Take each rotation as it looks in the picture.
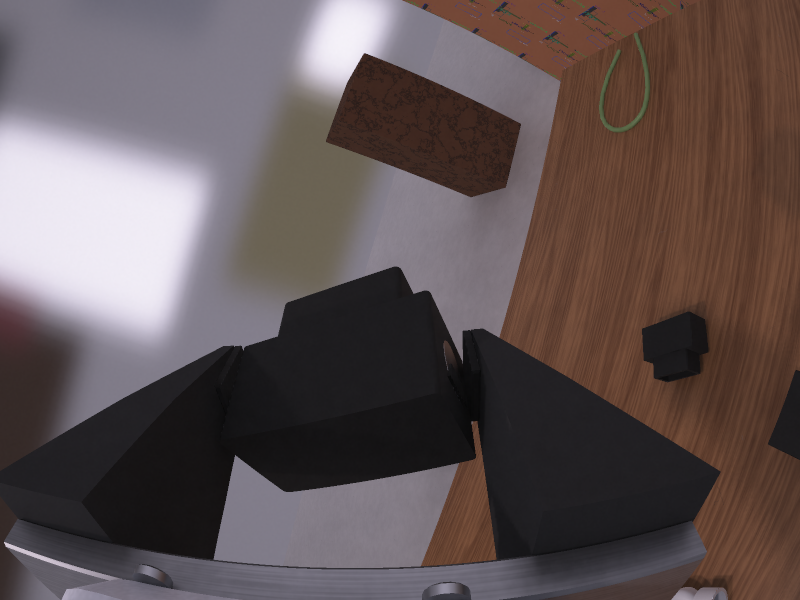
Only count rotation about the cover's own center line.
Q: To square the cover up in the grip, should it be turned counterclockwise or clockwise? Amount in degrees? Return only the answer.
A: Clockwise, 17 degrees

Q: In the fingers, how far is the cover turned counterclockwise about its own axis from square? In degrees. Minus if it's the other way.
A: 17

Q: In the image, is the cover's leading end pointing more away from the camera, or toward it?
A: Away
